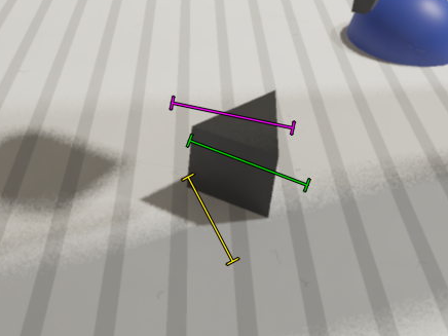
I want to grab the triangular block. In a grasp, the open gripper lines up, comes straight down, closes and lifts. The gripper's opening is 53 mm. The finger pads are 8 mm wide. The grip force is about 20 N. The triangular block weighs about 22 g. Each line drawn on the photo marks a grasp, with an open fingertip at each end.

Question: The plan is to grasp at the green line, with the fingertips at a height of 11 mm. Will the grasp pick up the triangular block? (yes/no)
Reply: yes
